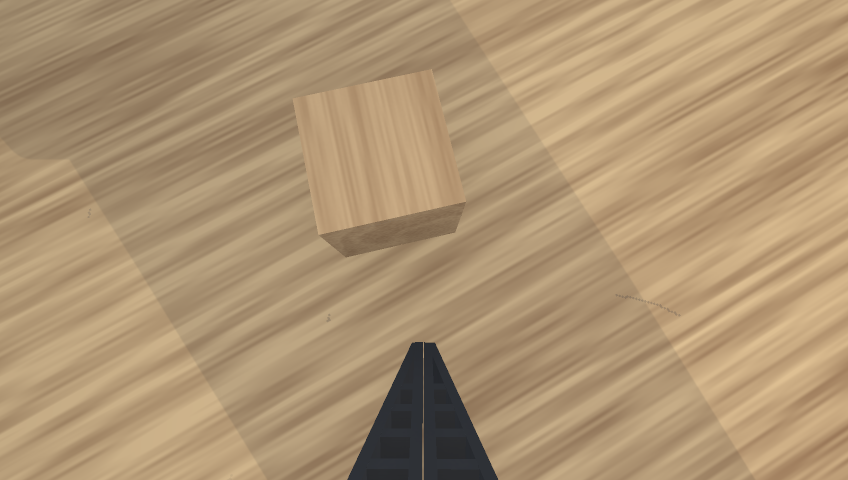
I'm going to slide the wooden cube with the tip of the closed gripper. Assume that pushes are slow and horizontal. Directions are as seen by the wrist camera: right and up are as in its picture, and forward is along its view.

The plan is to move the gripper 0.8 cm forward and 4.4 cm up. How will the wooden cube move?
It slides, and turns counterclockwise by about 15° (seen from above).

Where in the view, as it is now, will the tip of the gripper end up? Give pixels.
(423, 210)
